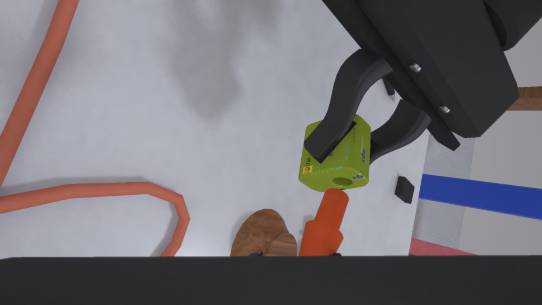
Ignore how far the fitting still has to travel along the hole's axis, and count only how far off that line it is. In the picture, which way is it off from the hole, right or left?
left
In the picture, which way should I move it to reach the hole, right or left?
right
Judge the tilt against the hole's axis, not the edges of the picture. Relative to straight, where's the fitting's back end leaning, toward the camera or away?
It's leaning toward the camera.
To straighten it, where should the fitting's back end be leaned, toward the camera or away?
It should be leaned away from the camera.
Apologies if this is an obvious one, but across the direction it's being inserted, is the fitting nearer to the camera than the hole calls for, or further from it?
nearer
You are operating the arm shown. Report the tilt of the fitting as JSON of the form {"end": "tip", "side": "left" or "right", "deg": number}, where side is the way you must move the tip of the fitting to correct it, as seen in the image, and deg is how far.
{"end": "tip", "side": "left", "deg": 11.9}
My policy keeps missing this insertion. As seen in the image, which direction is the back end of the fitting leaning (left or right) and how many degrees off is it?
Left, 11.9 degrees
